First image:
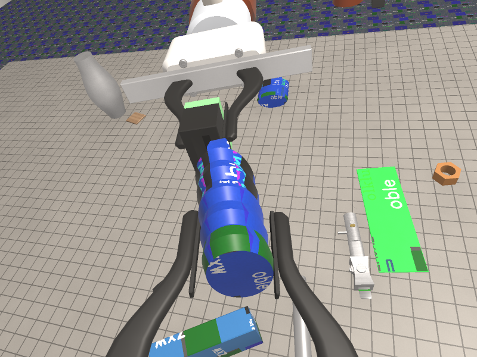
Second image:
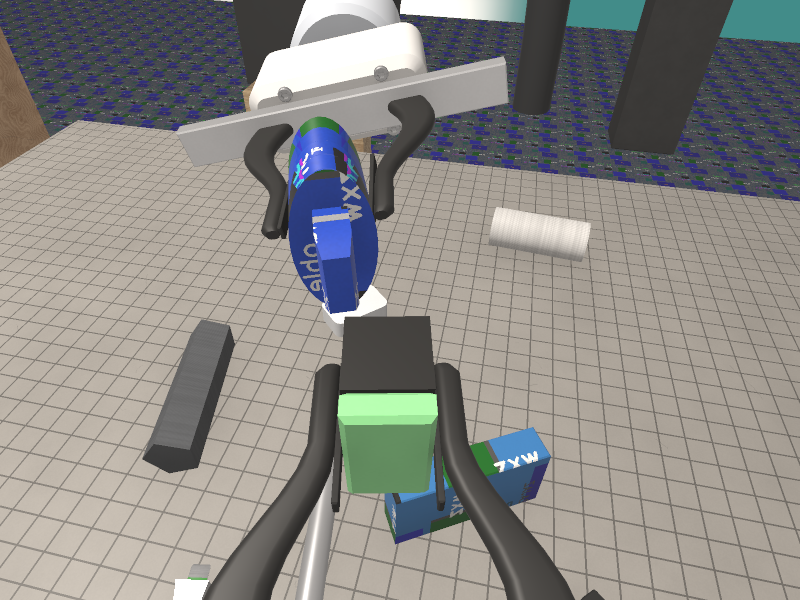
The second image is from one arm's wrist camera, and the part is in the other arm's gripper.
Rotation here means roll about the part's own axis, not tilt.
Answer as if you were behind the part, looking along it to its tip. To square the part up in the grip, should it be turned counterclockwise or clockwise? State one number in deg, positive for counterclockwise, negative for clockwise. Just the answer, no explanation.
-10
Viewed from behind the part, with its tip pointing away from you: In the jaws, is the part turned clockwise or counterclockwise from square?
counterclockwise
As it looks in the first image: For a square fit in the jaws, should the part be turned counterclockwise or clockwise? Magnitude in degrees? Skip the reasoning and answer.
clockwise, 10°
